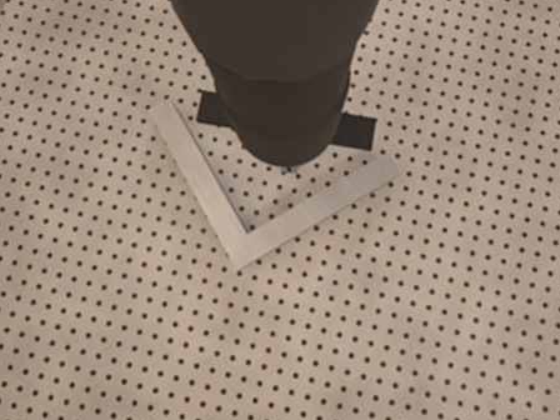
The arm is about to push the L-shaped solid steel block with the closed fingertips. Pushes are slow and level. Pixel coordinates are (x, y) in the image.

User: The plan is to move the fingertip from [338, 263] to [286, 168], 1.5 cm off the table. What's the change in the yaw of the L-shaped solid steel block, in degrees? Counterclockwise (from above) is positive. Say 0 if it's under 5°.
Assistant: 23
